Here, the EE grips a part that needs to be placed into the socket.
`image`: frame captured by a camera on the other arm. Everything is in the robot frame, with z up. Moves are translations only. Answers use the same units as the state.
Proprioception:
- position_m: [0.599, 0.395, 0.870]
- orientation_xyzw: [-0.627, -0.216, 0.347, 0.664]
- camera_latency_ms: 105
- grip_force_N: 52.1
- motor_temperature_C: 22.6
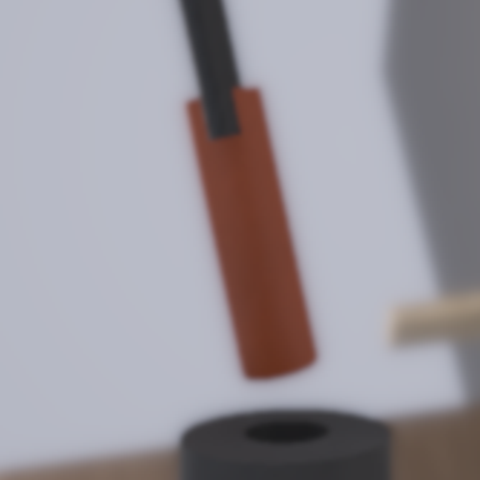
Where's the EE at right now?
[0.599, 0.395, 0.870]
